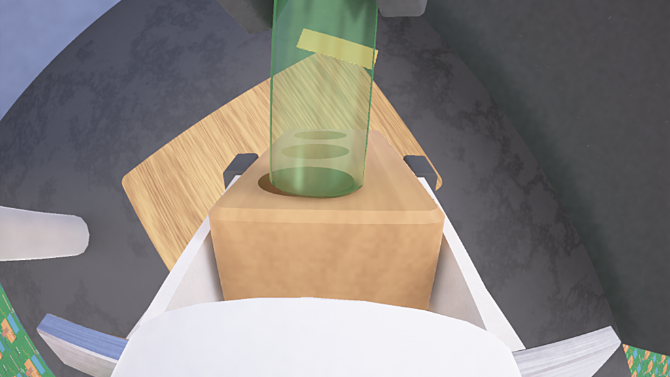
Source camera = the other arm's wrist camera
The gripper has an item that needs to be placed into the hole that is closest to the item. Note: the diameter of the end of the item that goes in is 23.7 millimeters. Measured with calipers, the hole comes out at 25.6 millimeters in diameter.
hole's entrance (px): (305, 179)
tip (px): (316, 181)
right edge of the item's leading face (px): (358, 182)
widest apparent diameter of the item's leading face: 84 px
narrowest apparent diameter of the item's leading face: 29 px
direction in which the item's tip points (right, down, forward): [-0.06, 0.93, 0.36]
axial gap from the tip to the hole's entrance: 1 mm
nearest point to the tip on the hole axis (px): (305, 177)
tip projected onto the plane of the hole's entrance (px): (316, 184)
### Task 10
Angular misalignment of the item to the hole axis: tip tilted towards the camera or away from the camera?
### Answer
away
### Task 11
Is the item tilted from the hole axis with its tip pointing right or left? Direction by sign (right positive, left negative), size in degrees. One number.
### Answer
-3
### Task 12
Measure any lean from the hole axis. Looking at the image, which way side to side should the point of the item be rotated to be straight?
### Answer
Right
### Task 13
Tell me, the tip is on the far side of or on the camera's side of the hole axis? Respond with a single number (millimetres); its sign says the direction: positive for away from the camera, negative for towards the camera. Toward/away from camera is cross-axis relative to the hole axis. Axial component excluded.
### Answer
-4
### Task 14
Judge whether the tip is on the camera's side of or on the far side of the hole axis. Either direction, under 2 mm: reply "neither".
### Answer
camera's side
